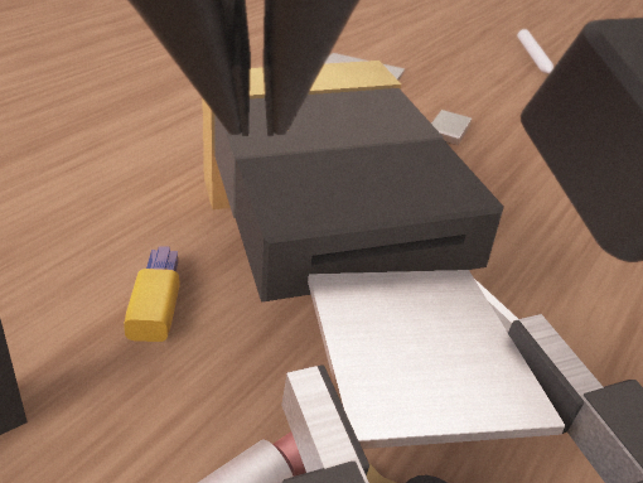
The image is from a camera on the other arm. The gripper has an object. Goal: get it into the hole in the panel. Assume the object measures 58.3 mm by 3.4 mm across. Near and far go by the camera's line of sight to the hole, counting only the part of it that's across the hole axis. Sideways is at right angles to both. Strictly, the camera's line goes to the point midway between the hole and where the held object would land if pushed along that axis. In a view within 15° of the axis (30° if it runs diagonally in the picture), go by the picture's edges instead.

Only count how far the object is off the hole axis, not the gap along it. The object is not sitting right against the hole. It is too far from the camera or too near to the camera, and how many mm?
Too far from the camera, by 3.1 mm.
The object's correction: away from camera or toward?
Toward the camera.
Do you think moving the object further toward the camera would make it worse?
No
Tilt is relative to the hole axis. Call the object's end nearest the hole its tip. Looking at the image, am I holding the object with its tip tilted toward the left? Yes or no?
No
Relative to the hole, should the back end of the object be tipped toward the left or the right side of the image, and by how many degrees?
Toward the right side, 4 degrees
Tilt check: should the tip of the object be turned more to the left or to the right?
left
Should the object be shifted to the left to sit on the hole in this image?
No
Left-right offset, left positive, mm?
5.0 mm
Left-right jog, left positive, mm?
-5.0 mm
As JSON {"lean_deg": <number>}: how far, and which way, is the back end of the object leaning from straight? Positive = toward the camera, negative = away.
{"lean_deg": 7}
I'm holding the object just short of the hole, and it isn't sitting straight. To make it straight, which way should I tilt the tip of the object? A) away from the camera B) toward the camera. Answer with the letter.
B
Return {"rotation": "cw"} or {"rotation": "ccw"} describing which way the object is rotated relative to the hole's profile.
{"rotation": "cw"}
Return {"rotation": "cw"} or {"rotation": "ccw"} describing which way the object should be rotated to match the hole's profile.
{"rotation": "ccw"}
